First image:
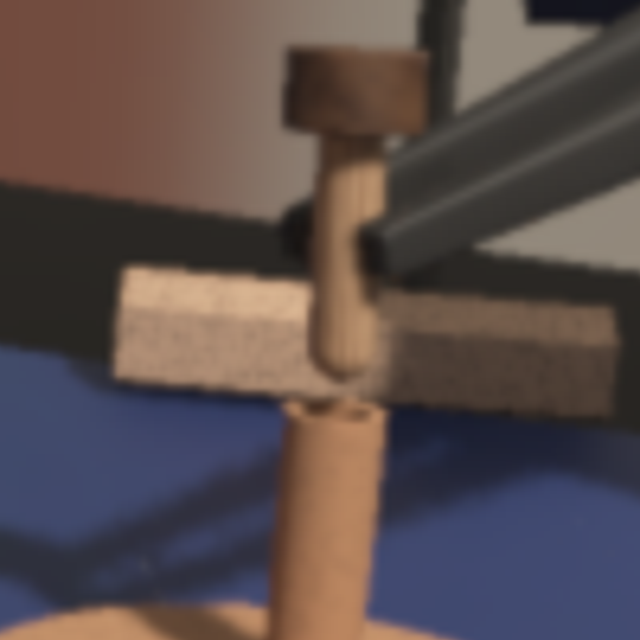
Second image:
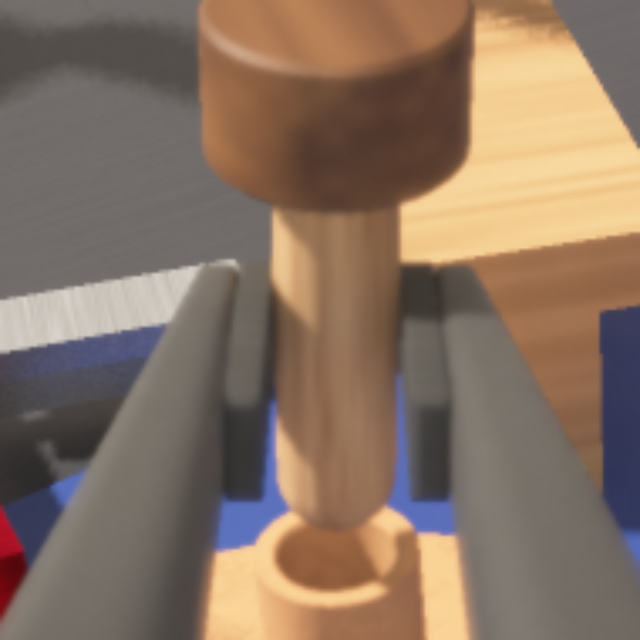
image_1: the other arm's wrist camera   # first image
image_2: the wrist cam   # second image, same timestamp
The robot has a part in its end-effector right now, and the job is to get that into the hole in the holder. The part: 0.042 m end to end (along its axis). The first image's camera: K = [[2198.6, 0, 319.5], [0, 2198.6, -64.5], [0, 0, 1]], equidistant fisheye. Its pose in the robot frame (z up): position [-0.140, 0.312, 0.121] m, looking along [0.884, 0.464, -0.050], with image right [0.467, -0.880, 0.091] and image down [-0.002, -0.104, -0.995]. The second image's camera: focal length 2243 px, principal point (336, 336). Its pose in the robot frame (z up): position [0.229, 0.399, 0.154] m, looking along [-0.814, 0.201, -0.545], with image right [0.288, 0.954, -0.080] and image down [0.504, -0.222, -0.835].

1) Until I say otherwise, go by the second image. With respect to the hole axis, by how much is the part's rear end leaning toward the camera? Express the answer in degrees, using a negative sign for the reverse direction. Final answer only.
1.4

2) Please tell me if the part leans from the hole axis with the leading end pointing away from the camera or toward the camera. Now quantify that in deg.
1.4 degrees away

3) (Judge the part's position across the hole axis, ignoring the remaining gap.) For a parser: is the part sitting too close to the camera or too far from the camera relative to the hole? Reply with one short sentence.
It is too close to the camera.

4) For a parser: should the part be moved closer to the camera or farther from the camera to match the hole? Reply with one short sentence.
It should be moved farther from the camera.

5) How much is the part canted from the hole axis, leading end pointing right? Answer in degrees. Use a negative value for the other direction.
-4.5

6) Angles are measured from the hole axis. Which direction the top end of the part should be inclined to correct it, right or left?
It should be inclined to the left.
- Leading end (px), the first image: (339, 381)
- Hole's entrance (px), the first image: (335, 410)
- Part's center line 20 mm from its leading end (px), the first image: (347, 223)
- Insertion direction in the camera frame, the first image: [-0.09, 0.99, 0.05]
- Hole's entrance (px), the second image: (336, 551)
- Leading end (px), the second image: (336, 517)
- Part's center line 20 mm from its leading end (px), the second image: (336, 291)
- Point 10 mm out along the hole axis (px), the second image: (325, 443)
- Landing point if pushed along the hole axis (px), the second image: (340, 556)
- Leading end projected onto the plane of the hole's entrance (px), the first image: (337, 409)

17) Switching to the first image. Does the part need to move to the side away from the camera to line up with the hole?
No

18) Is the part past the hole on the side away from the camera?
Yes
